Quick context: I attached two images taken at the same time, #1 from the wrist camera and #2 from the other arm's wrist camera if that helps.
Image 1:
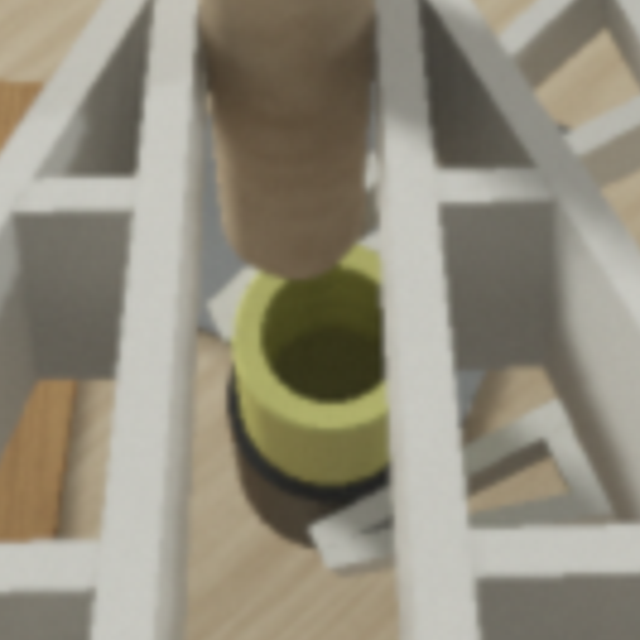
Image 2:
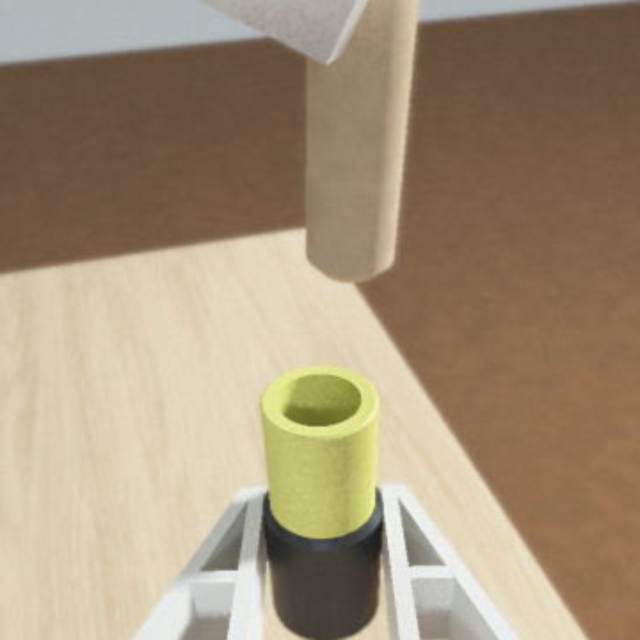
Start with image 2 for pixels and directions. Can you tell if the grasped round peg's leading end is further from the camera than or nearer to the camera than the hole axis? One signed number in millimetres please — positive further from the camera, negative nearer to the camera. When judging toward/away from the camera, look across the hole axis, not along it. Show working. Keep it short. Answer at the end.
Image 2: tip at (349, 267), hole at (319, 399)
Image 1: tip at (293, 220), hole at (331, 334)
Let g be the gap along the axis, d the offset away from image 2's camera, and s the offset to the right in image 2
s ≈ 4.5 mm
In image 2 it looks 16.7 mm out along the axis: 0.79 g + 0.61 d - 0.02 s = 16.7
In image 1 it looks -3.1 mm across the axis (right is positive): -0.91 d - 0.42 s = -3.1
Solving: g = 20.2 mm, d = 1.3 mm
Answer: 1.3

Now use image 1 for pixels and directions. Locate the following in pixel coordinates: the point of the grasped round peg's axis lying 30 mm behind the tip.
(288, 51)

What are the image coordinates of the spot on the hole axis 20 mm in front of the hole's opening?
(332, 263)

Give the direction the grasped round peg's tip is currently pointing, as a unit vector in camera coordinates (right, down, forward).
[-0.04, 0.45, 0.89]

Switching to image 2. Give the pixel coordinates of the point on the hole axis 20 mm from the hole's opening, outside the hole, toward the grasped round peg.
(314, 274)

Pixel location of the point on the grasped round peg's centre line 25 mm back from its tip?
(360, 50)

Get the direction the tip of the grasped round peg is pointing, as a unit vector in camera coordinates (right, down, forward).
[-0.03, 0.67, 0.74]

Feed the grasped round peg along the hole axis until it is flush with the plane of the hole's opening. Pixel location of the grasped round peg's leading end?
(349, 393)

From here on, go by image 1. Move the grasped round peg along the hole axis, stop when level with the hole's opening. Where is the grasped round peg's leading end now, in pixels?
(296, 295)

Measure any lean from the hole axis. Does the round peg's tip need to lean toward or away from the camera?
It needs to lean away from the camera.

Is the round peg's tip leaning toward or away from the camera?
It's leaning toward the camera.
